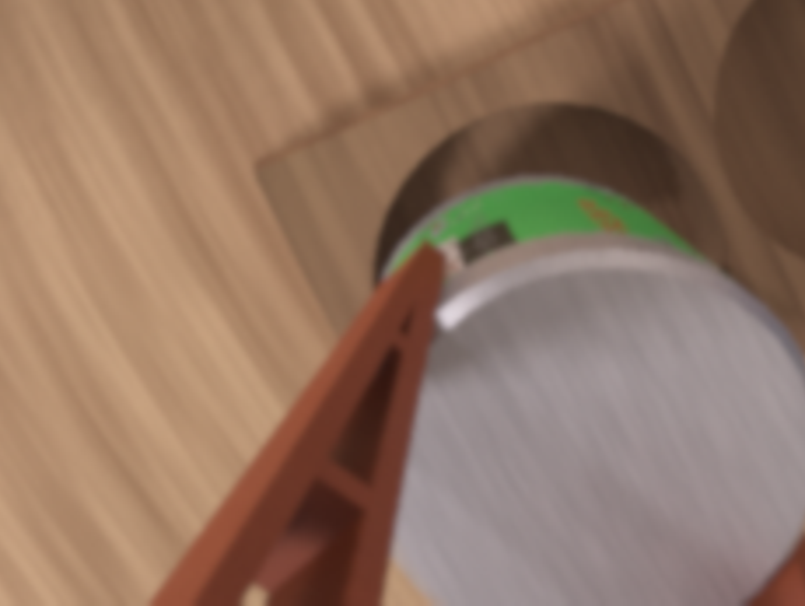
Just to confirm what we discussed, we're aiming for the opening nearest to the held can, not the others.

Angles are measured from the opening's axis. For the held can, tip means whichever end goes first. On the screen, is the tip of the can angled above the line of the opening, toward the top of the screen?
Yes

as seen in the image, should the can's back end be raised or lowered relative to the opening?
it should be raised.

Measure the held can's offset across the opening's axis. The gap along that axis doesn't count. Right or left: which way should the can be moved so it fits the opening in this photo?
right

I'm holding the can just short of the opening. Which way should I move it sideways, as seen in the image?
Right.

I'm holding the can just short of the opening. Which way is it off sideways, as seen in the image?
Left.

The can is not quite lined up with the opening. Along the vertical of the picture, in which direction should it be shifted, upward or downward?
Upward

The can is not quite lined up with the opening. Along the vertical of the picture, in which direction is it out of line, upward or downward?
Downward

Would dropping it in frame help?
No

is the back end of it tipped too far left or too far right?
left

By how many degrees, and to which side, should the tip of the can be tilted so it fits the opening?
6° to the left
